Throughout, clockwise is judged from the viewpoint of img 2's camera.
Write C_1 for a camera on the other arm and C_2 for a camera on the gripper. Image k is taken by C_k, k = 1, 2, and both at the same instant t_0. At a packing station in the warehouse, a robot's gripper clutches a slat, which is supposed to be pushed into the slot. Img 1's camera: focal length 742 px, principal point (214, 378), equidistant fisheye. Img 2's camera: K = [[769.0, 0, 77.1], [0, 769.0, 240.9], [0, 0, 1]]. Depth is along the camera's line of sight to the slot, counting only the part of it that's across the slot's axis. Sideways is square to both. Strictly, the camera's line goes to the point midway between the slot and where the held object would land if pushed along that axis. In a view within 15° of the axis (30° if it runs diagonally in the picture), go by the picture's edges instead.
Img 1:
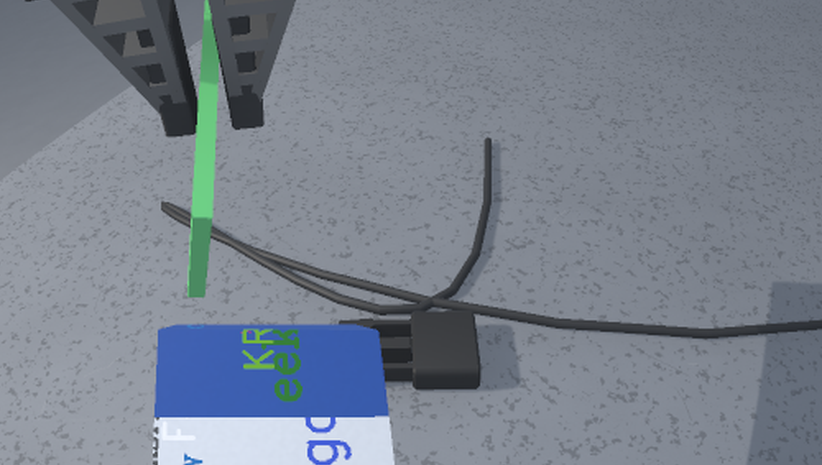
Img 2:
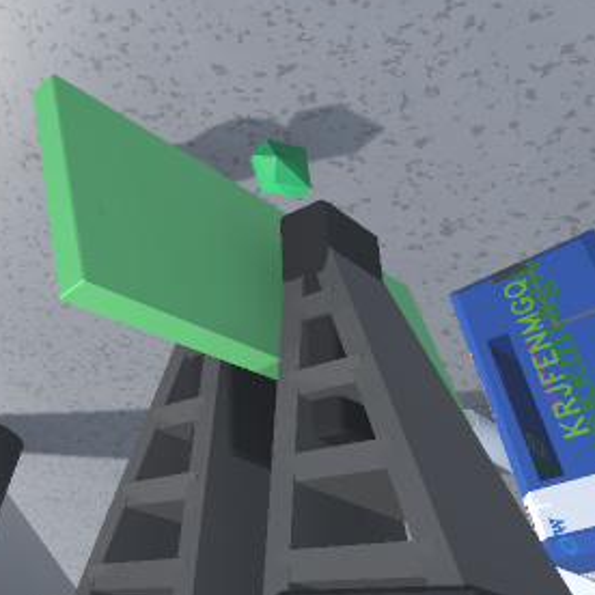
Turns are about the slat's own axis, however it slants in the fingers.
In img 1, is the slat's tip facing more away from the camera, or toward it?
Toward
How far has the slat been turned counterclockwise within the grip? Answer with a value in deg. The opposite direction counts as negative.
12
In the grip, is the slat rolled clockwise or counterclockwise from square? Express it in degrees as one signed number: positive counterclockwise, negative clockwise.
12
